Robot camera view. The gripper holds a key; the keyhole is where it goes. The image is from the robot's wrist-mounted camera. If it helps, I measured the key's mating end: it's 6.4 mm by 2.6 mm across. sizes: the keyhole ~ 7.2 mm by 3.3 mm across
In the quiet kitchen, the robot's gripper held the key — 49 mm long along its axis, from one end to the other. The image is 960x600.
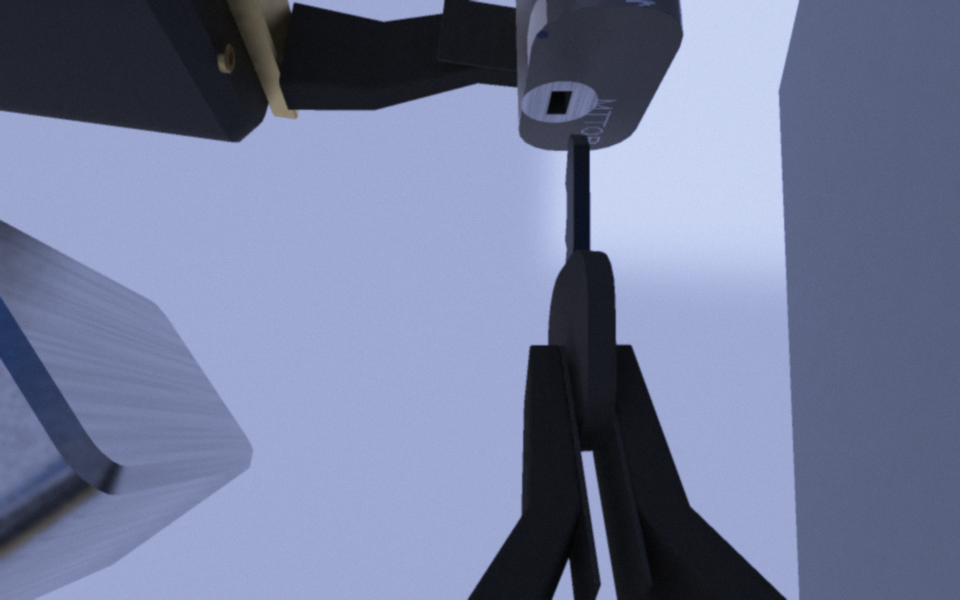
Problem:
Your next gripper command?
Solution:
Tilt the key's tail end 2° right and 2° away from the camera, pivoting on its leading end. Roll it 3° counterclockwise, as seen from its tail end. Shift the key 2.7 mm left and 1.1 mm towards the camera. Then guide it straight in.
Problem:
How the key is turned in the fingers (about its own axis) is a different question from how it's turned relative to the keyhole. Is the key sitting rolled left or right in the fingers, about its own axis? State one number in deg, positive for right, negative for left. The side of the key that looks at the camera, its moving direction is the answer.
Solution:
3
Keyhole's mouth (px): (559, 102)
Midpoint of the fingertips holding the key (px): (575, 376)
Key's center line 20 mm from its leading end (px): (576, 254)
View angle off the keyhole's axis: 59°
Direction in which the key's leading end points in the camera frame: [0.05, -0.96, 0.26]
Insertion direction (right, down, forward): [0.00, -0.97, 0.23]
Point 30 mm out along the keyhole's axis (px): (565, 281)
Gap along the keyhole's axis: 5.8 mm
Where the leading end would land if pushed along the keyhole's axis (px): (575, 105)
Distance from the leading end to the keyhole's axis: 2.9 mm
